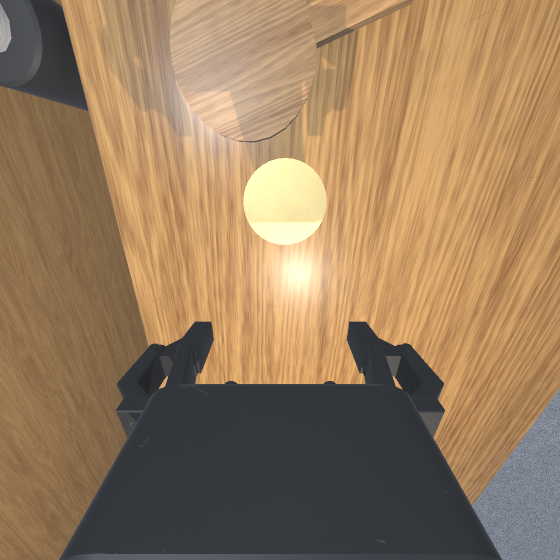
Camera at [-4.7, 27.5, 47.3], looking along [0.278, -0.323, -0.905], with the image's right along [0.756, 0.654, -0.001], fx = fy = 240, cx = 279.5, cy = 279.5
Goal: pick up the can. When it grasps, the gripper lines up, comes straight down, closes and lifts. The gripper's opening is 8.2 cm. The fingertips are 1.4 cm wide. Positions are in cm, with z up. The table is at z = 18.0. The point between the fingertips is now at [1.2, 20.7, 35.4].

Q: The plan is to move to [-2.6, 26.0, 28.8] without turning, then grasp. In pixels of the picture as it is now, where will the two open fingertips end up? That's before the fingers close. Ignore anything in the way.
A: [232, 203] and [343, 203]

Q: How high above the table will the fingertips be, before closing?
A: 10.8 cm

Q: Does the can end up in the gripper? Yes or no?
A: Yes

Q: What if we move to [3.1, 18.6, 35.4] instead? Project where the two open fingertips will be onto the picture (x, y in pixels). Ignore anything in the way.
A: [218, 365] and [343, 365]

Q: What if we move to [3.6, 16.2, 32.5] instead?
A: [215, 359] and [317, 359]

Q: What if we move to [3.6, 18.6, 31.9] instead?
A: [234, 335] and [336, 335]

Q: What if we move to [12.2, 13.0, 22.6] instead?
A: [273, 350] and [335, 350]

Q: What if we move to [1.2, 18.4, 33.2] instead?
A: [202, 331] and [316, 331]

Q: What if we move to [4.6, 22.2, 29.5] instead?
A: [273, 298] and [369, 297]

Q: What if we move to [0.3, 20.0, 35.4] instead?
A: [192, 329] and [328, 329]

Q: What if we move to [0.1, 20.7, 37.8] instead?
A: [182, 348] and [345, 348]
